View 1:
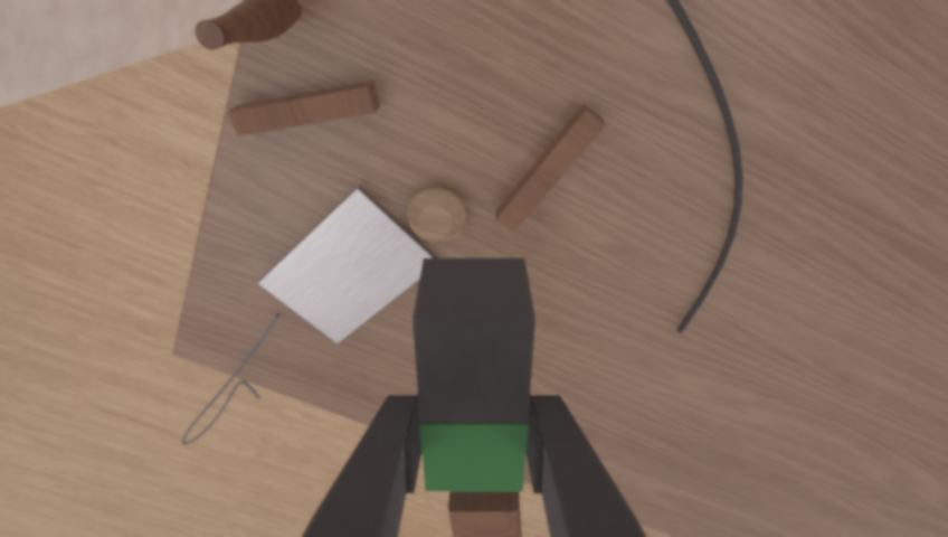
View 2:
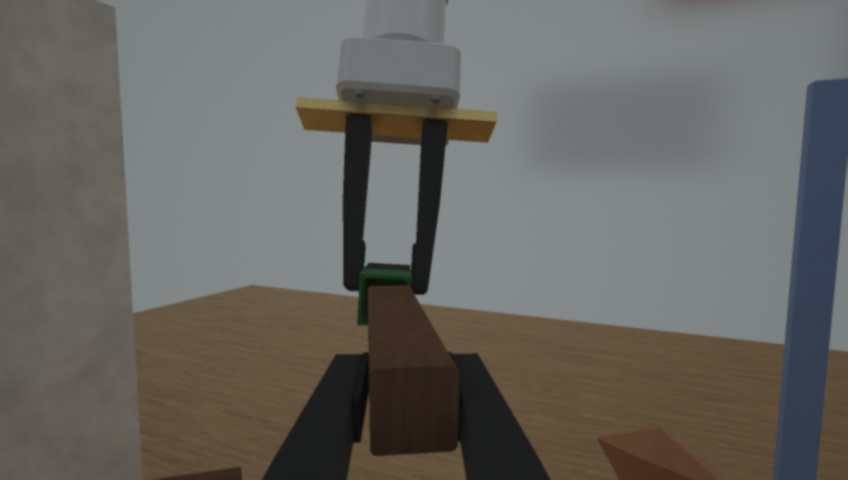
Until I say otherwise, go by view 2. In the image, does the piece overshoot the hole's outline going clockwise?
No.
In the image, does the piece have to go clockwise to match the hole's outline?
Yes.
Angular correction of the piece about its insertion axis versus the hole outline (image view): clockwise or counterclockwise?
clockwise
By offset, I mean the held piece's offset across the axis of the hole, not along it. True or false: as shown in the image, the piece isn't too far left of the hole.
True
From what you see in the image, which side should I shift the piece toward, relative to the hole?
The left
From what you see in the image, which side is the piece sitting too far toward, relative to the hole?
The right
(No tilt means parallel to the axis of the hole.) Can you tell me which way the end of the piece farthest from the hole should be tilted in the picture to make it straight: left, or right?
Left
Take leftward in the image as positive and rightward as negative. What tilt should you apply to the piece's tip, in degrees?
-5°
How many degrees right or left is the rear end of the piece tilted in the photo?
5° right.
